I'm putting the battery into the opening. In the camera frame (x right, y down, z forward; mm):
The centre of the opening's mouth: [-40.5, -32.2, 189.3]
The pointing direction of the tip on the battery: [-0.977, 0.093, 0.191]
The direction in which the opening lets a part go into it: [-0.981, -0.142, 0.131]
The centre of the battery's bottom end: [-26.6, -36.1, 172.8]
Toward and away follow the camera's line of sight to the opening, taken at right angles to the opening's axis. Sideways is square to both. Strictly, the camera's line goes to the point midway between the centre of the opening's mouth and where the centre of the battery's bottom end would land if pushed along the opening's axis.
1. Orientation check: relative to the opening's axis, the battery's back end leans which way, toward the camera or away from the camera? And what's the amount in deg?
Toward, 1°
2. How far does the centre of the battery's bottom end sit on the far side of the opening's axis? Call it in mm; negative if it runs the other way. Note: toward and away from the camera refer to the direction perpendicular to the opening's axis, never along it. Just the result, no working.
-13.5
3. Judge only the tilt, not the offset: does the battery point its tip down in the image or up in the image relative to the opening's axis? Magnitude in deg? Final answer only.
Down, 14°
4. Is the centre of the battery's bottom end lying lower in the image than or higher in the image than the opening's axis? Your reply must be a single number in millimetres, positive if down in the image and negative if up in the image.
-8.1
